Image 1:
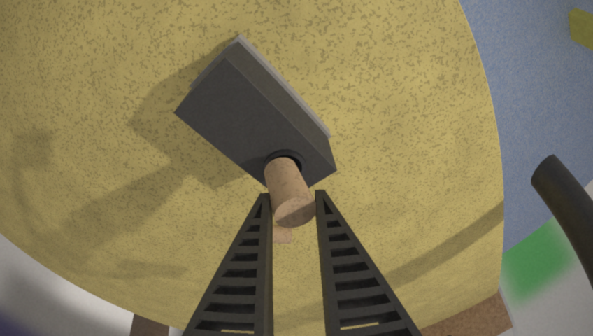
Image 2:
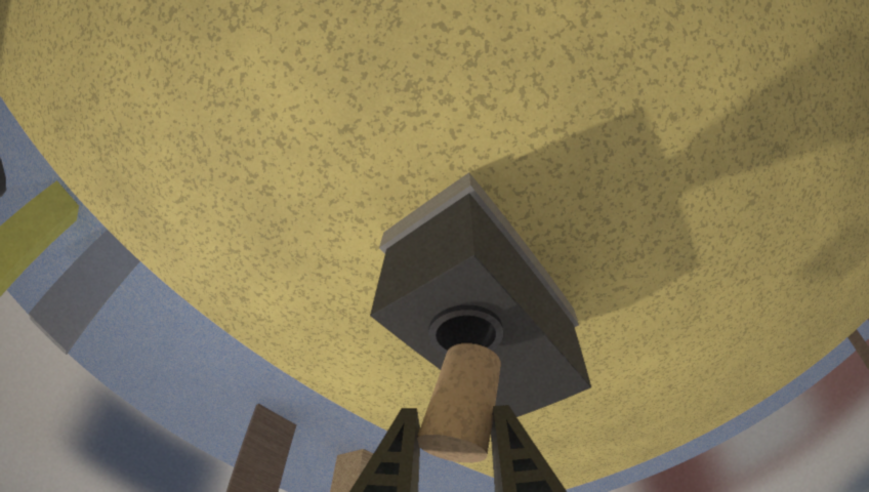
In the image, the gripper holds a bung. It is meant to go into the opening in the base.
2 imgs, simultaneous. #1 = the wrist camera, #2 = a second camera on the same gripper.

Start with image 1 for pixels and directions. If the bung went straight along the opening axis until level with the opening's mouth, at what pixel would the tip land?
[280, 163]
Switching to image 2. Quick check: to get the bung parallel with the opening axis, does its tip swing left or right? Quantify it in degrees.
12.4° left
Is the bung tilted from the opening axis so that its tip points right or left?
right
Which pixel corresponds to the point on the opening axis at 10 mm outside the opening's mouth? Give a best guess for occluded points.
[466, 360]
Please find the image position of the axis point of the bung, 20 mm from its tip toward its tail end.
[459, 415]
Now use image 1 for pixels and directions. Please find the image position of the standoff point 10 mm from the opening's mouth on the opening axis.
[285, 180]
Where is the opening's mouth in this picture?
[284, 168]
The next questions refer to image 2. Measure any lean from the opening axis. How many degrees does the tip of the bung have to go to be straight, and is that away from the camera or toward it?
1.6°, away from the camera
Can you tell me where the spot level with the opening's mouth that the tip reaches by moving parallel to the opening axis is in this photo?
[472, 344]
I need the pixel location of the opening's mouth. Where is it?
[465, 336]
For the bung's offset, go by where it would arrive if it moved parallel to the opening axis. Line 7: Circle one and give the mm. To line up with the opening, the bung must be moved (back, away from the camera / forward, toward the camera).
Forward, toward the camera, 4.4 mm
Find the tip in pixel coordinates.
[473, 360]
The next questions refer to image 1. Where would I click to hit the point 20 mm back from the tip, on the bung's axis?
[289, 196]
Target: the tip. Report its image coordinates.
[280, 171]
